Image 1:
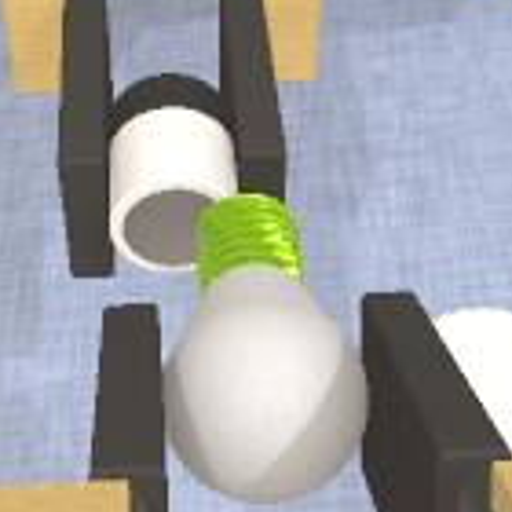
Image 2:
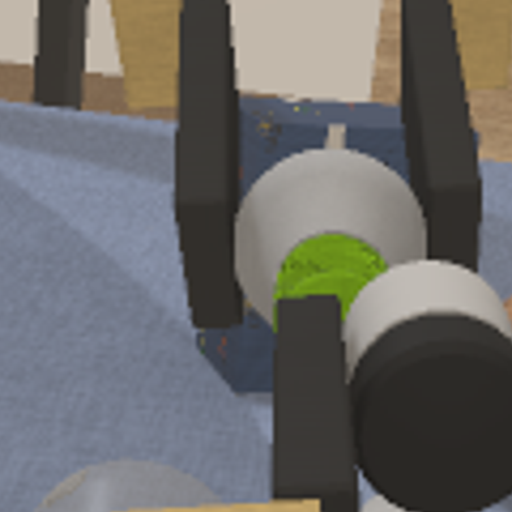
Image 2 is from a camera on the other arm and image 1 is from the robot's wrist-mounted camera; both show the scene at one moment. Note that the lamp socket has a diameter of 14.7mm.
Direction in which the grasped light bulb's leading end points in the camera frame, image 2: [0.04, 0.34, -0.94]
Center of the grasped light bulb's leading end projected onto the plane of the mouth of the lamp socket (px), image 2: [337, 335]
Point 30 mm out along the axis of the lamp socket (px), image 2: [404, 252]
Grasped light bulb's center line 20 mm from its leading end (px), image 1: [257, 338]
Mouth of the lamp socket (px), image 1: [175, 228]
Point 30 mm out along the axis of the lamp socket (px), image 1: [185, 400]

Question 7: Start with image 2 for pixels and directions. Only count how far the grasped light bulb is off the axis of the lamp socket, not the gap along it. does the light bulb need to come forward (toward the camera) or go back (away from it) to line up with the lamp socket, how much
back, 2.1 mm

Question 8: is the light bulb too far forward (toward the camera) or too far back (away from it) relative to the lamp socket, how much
too far forward, 2.1 mm
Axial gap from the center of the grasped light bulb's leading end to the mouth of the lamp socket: 1.5 mm
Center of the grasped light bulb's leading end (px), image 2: [336, 330]
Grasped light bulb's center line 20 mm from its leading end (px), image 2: [332, 271]
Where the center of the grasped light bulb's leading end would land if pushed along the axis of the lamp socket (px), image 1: [244, 220]
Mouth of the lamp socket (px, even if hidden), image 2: [425, 339]
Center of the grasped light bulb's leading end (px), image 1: [245, 228]
